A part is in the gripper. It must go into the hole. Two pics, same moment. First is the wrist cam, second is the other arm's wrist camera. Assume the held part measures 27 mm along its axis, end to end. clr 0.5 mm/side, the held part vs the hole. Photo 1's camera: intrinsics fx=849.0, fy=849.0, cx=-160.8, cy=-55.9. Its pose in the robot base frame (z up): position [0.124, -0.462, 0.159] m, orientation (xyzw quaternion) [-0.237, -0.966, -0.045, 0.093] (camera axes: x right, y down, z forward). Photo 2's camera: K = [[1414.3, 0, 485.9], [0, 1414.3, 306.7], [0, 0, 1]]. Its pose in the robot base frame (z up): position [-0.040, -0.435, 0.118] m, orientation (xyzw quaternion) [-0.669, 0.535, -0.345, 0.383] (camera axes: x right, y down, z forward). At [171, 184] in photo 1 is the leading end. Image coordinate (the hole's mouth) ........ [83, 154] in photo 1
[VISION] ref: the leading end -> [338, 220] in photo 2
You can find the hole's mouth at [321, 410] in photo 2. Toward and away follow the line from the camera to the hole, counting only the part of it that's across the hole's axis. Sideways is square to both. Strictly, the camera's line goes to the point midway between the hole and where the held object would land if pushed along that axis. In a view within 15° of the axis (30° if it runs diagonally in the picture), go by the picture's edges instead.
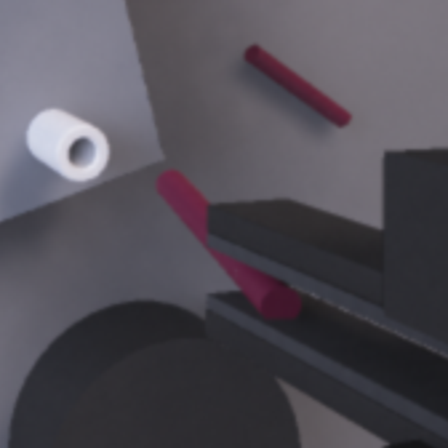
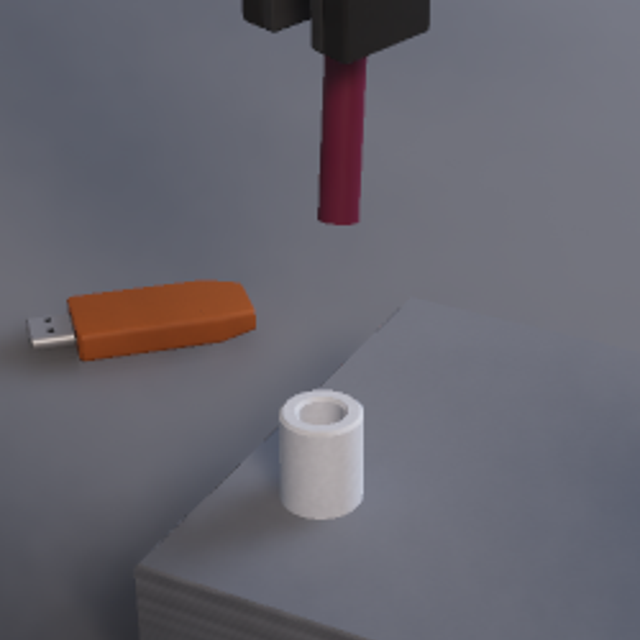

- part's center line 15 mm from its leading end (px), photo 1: [223, 242]
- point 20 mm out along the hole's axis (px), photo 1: [154, 195]
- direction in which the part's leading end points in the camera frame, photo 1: [-0.02, -0.16, 0.99]
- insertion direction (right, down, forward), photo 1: [-0.20, -0.04, 0.98]
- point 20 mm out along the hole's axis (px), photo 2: [321, 242]
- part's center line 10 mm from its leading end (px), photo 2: [342, 119]
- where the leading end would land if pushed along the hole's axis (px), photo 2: [337, 420]
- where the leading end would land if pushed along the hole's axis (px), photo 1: [85, 137]
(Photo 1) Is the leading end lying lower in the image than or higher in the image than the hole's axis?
higher
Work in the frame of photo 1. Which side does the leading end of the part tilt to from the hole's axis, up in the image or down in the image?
up
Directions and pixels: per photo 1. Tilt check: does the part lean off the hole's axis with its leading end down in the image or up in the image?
up
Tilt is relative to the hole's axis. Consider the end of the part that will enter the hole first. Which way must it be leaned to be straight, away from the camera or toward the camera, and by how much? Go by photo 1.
Toward the camera, 6°
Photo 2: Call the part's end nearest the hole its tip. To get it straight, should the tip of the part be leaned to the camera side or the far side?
Lean it 13° to the far side.
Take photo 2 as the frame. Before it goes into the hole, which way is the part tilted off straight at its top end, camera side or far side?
Far side
